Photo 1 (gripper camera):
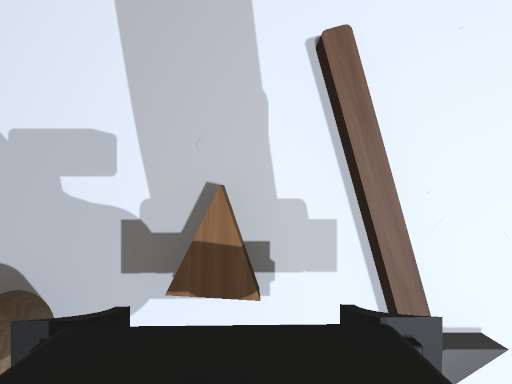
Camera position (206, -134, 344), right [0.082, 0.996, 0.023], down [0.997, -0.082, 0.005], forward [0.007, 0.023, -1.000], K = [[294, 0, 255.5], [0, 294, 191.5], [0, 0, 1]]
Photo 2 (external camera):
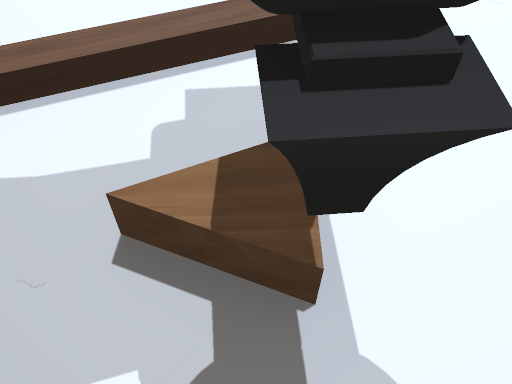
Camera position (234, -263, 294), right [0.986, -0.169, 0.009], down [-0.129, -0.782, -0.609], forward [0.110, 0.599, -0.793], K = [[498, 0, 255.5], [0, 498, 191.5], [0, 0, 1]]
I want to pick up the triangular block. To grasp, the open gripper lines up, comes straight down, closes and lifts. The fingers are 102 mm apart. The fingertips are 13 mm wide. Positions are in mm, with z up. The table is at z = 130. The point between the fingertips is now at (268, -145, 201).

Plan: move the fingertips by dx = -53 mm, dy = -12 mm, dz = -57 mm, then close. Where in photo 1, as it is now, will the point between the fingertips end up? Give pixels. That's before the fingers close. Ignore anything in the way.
(215, 205)

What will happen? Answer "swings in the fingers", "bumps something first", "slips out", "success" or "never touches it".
success
